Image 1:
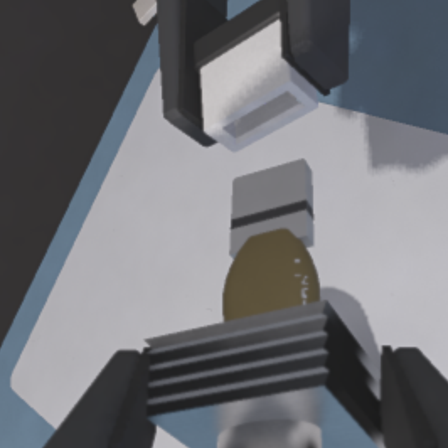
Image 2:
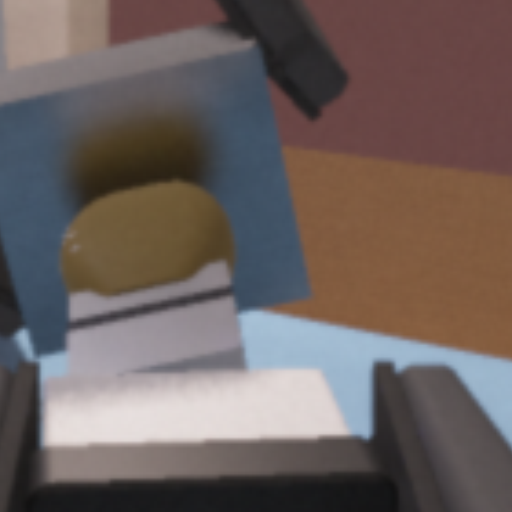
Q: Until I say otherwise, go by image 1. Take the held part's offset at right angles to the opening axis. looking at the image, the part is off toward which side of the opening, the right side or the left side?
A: the right side
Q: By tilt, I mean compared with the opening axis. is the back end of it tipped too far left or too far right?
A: left
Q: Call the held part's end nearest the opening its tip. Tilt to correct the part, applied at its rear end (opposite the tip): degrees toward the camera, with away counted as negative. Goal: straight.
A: -5°
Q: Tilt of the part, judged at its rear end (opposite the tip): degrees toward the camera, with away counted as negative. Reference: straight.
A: 5°
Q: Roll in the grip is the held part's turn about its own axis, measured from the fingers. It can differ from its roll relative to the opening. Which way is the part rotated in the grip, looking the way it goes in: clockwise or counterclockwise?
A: counterclockwise
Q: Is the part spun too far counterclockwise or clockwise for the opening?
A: Clockwise
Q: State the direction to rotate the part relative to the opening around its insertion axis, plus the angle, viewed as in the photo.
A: counterclockwise, 13°
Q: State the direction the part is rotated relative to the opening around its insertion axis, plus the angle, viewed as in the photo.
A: clockwise, 13°
